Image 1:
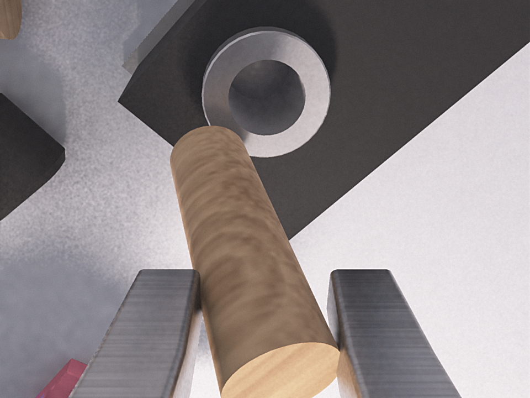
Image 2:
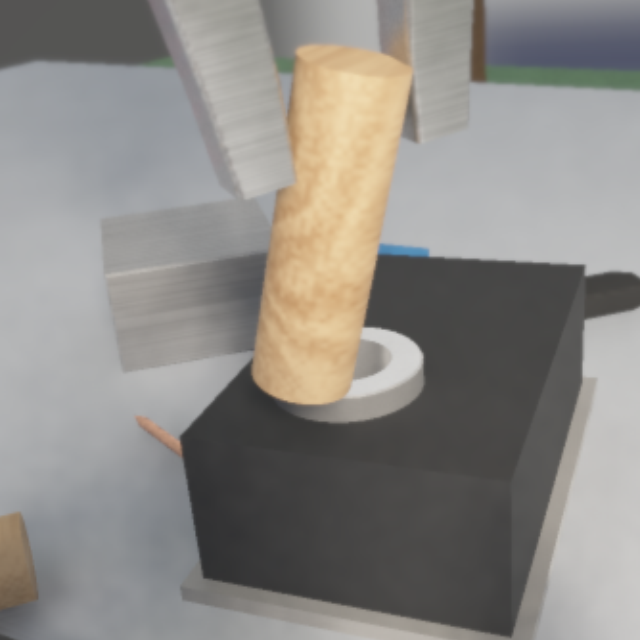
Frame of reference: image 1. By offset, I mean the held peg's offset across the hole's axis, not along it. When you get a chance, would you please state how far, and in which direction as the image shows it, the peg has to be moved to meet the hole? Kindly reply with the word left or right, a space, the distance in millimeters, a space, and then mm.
right 15.0 mm

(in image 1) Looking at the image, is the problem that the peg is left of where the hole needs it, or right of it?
It's left of it.

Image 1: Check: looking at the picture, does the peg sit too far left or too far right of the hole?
Too far left

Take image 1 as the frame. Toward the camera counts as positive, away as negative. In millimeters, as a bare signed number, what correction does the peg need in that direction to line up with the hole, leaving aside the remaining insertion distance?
11.0

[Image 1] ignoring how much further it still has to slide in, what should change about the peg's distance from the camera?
make it closer

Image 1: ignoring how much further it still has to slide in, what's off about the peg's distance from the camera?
it's too far

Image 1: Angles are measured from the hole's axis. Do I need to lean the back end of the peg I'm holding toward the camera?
Yes.

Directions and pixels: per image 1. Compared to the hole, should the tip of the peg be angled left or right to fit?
Right.

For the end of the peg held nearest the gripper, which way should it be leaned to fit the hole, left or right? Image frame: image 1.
left

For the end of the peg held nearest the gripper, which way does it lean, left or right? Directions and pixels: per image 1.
right
